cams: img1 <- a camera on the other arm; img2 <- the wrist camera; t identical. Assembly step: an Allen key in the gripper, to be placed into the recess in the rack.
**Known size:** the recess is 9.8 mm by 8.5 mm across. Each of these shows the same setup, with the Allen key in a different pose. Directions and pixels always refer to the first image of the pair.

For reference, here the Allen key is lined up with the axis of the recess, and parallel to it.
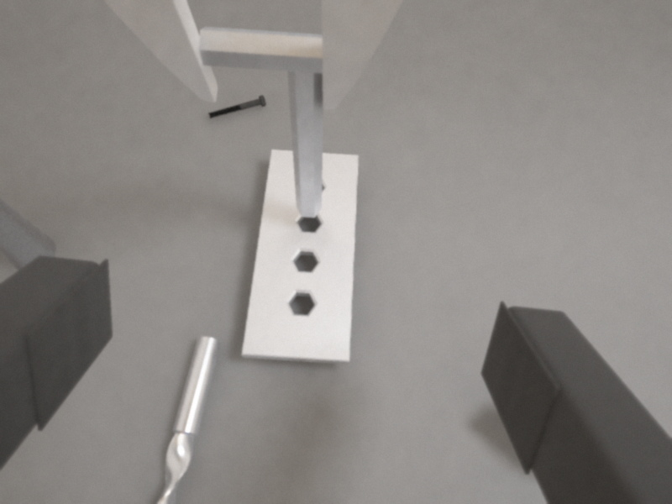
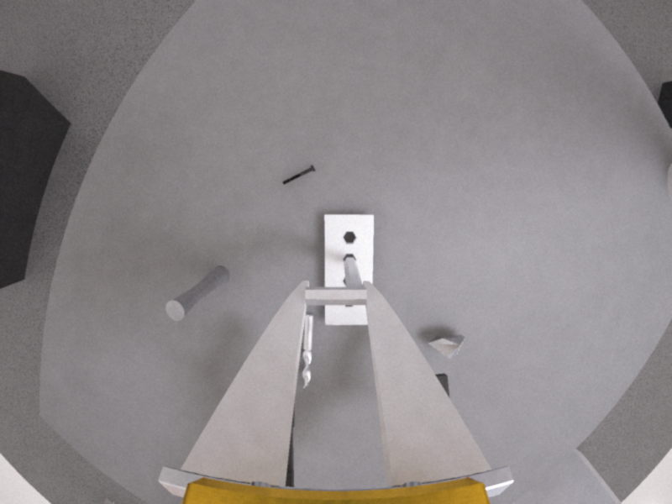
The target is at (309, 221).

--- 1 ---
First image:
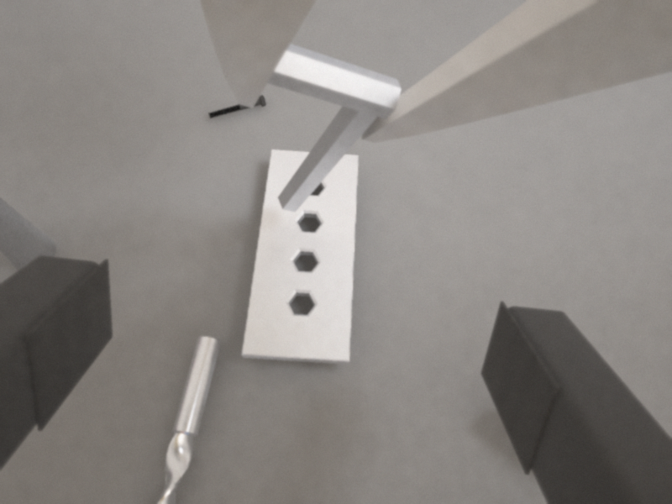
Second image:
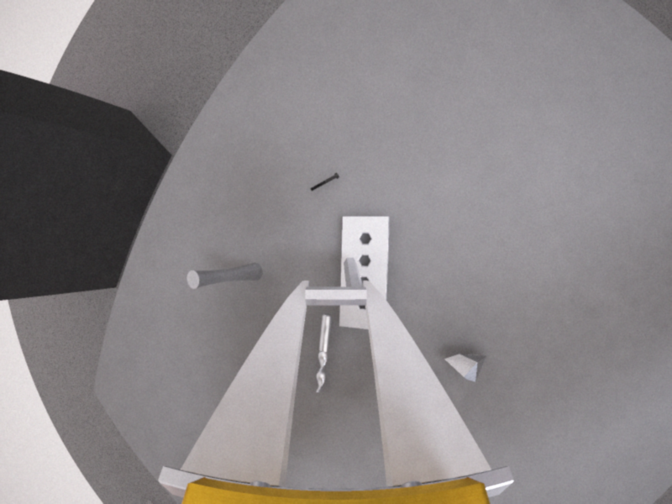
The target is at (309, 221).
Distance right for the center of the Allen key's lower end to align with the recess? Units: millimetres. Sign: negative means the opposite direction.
7

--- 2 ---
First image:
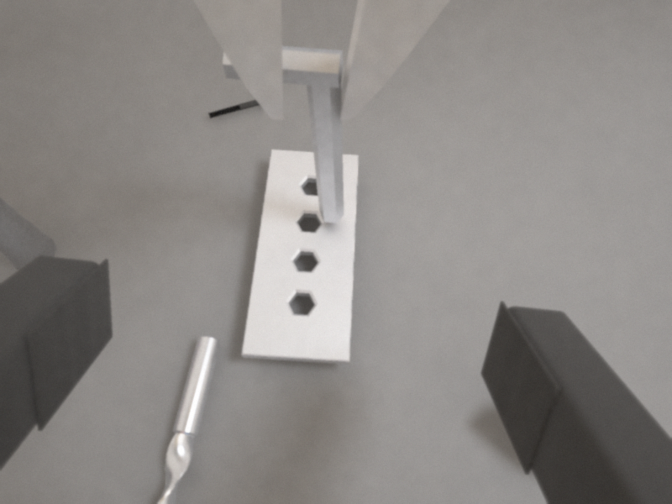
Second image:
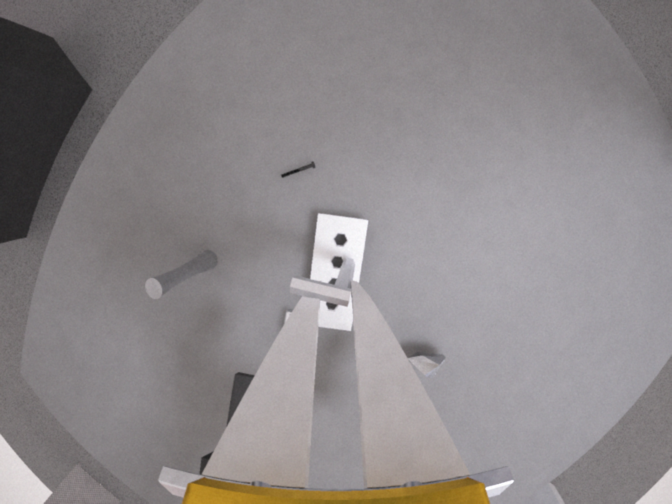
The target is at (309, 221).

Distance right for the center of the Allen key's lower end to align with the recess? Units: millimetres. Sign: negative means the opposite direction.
-9

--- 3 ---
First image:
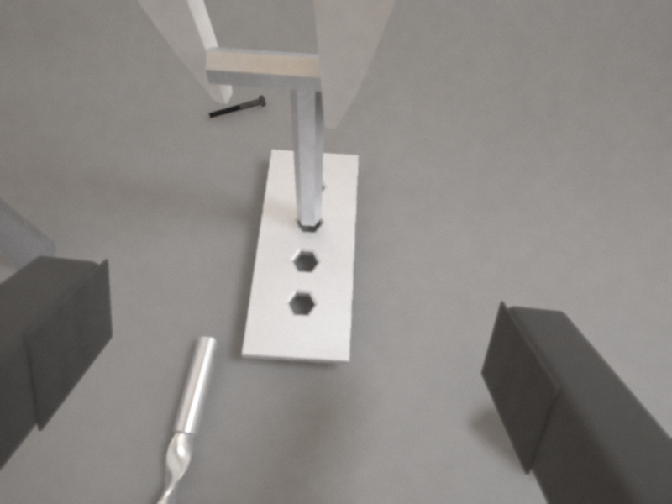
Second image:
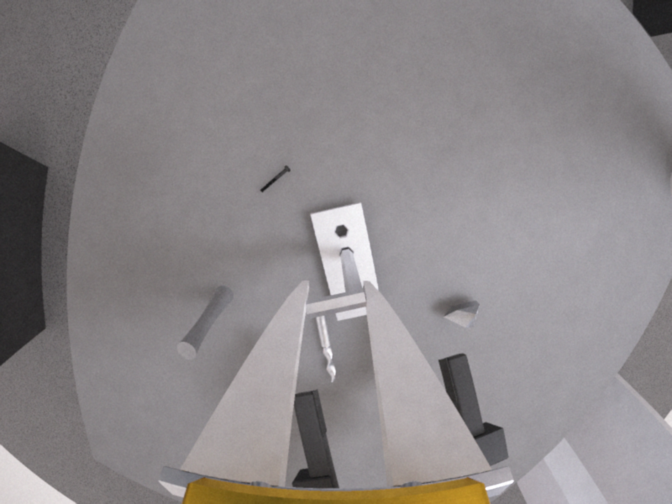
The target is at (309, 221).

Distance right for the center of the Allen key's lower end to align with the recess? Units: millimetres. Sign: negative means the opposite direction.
0

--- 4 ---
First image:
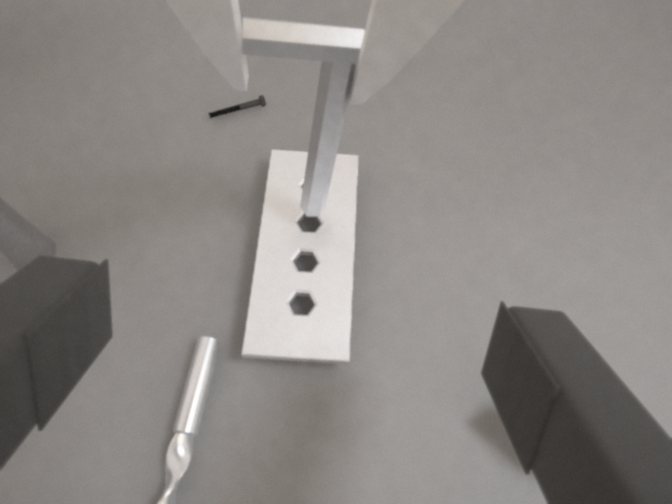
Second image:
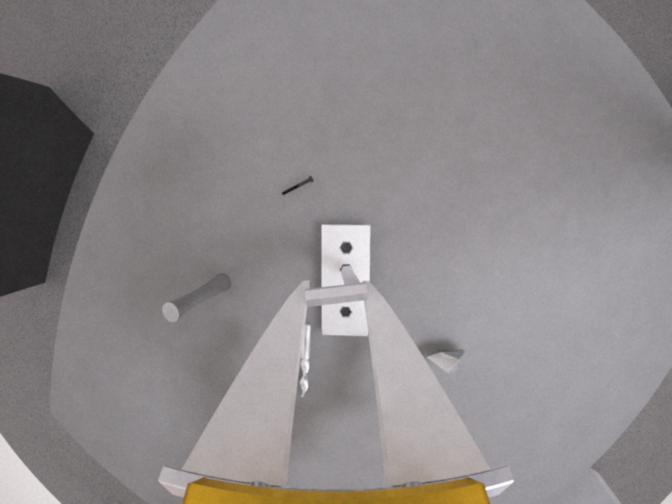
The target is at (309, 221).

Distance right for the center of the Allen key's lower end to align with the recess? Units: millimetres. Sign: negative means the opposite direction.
-1
